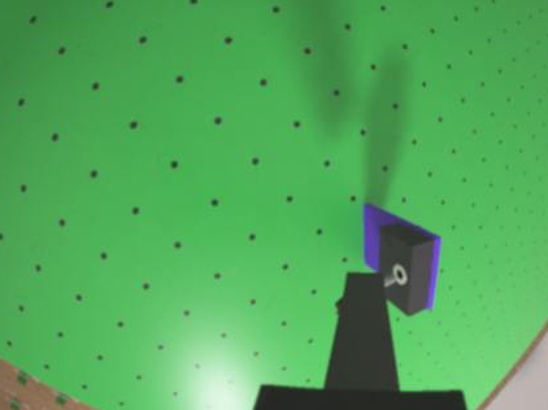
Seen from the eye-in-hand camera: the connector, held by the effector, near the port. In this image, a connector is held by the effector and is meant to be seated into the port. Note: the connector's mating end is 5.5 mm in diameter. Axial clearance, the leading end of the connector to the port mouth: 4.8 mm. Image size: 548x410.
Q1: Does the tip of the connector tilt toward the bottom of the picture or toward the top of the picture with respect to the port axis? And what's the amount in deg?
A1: 7 degrees up

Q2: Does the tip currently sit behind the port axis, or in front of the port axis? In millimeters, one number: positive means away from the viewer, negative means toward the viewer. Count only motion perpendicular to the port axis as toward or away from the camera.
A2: 0

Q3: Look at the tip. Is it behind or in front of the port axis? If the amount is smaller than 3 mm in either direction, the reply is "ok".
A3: ok

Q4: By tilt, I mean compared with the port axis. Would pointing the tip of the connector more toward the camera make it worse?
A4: No

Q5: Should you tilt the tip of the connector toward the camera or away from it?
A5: toward

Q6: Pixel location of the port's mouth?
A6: [399, 274]

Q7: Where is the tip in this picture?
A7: [393, 277]

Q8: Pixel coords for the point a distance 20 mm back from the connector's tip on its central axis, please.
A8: [367, 291]

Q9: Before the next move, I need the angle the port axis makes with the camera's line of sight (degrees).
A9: 56

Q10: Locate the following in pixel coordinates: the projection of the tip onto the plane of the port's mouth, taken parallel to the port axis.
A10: [399, 274]
